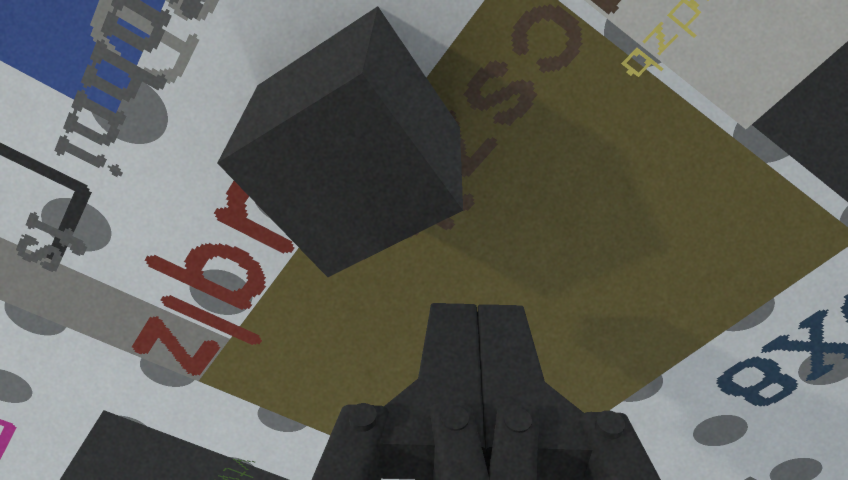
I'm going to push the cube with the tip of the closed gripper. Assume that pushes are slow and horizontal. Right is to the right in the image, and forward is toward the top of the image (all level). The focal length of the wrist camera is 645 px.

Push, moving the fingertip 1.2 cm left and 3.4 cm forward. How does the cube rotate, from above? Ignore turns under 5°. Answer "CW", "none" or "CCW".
CCW

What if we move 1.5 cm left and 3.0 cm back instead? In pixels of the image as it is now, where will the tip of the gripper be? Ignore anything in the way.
(405, 410)

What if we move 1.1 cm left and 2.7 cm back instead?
(420, 402)

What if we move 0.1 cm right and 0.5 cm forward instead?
(482, 306)

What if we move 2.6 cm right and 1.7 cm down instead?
(588, 268)

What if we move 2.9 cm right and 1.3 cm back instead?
(605, 365)
